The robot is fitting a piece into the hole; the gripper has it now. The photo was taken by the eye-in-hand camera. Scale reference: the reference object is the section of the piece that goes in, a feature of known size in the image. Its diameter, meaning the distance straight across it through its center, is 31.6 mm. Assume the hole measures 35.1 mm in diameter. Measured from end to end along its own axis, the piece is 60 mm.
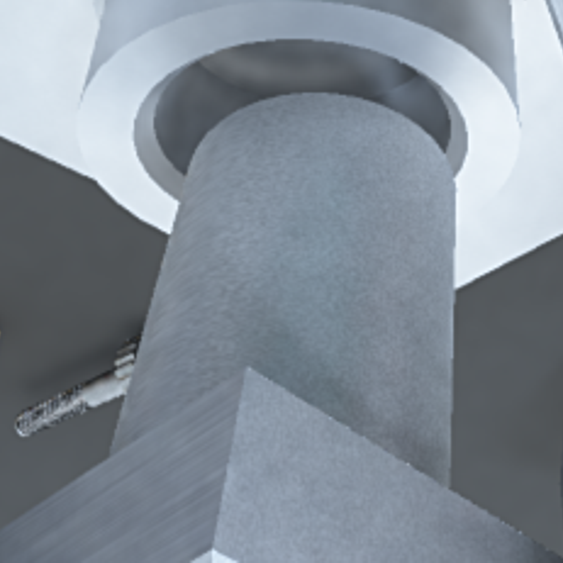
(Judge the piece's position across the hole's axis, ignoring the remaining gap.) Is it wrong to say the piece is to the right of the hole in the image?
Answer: No
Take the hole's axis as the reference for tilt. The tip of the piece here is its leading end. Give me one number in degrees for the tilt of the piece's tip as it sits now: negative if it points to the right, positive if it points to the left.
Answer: -3.5°
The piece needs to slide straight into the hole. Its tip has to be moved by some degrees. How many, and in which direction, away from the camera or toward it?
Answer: 10.6 degrees, toward the camera.
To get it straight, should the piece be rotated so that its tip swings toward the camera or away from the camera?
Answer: Toward the camera
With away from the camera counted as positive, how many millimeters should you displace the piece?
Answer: -3.6 mm
